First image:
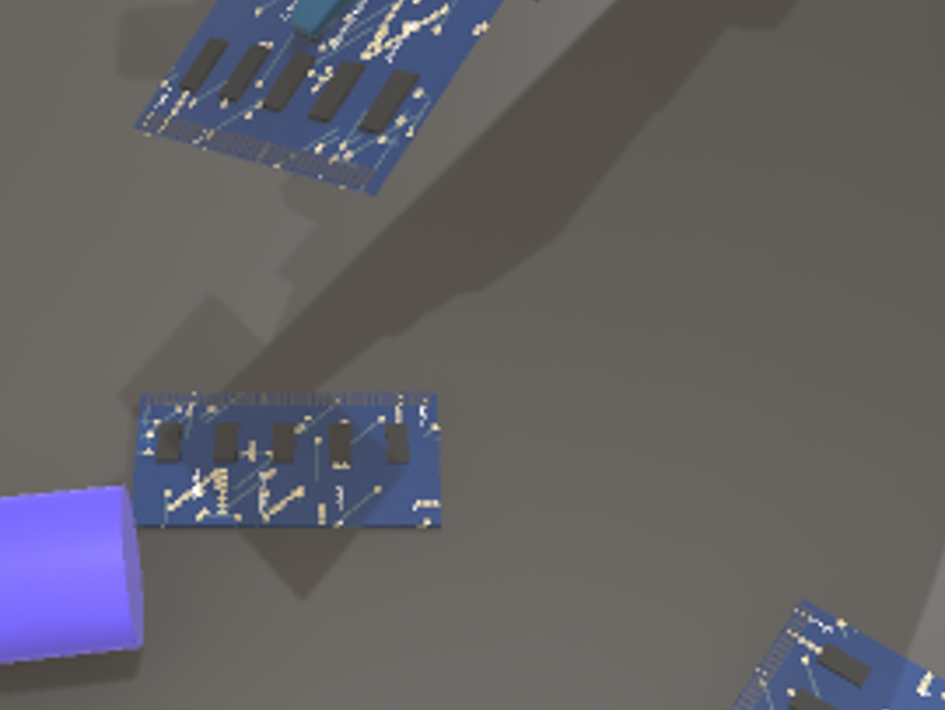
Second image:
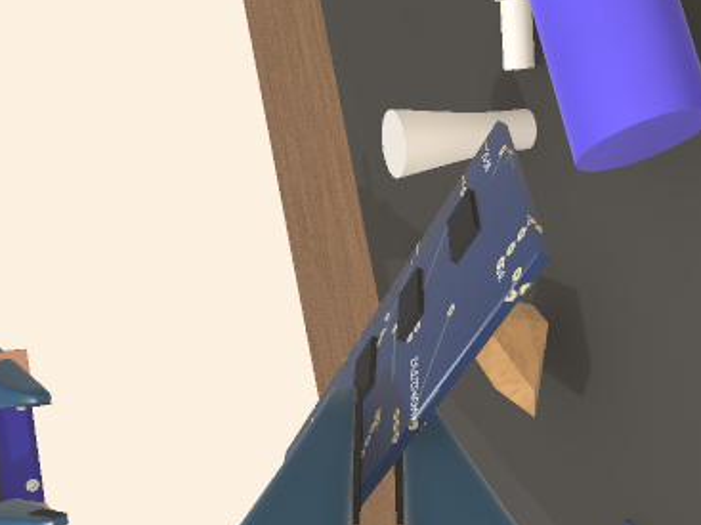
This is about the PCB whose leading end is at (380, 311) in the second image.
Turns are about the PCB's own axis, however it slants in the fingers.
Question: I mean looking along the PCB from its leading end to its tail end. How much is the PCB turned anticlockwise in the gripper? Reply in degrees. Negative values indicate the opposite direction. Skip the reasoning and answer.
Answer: 28
